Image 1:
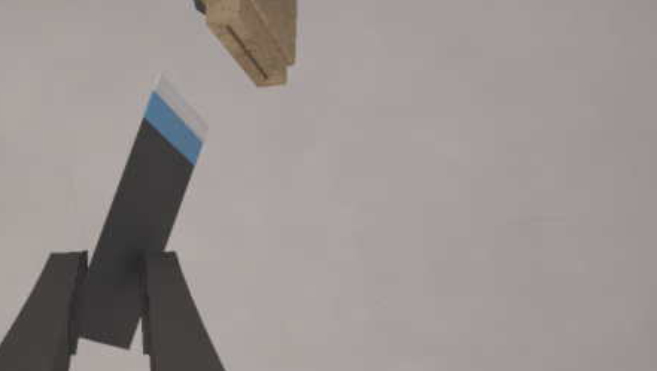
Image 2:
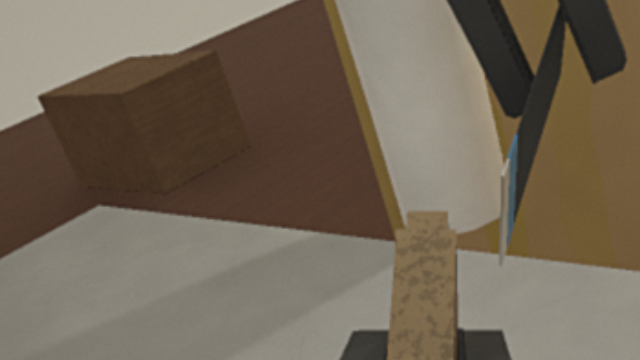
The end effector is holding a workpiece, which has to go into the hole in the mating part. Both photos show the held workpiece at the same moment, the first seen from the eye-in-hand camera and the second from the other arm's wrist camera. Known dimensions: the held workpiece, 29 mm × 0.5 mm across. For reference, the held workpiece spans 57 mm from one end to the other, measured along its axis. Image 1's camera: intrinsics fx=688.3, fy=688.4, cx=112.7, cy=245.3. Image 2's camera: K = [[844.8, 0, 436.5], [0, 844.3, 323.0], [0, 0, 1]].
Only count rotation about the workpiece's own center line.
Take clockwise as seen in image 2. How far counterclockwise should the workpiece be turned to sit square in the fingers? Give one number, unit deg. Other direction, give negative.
28

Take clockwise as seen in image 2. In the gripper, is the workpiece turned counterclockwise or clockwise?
clockwise

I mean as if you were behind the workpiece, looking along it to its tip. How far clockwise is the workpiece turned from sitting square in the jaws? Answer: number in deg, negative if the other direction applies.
-28

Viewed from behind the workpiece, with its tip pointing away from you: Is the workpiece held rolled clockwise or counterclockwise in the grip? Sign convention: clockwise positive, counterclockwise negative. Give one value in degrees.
-28
